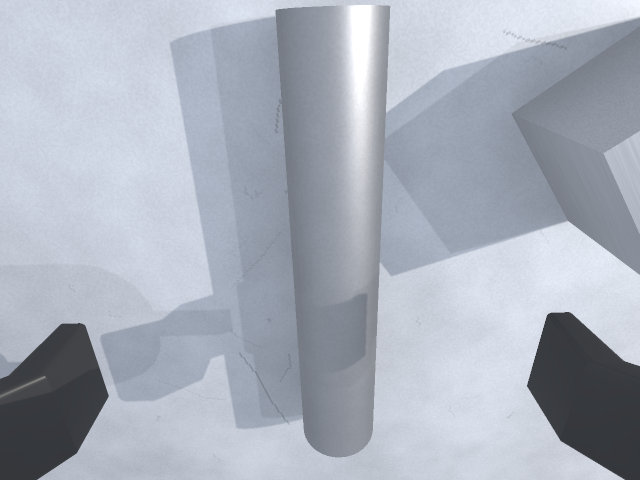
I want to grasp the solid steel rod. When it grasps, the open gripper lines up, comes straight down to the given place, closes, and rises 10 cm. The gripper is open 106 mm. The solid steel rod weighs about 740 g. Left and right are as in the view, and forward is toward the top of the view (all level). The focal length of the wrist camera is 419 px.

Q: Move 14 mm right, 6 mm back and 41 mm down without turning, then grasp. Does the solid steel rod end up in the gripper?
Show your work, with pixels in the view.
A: Open fingertips: (198, 290) and (514, 283)
Their height above the table: 15 mm
Way in: clear.
The fingers overlap it by 13 mm from their tips.
Width at the pads: 27 mm
Once gripped, the pads press on it head-on.
Weight: about 740 g
Center of mass: (335, 268), 7 mm horizontally from the middle of where it's gripped
The pads can hold that.
Answer: Yes.
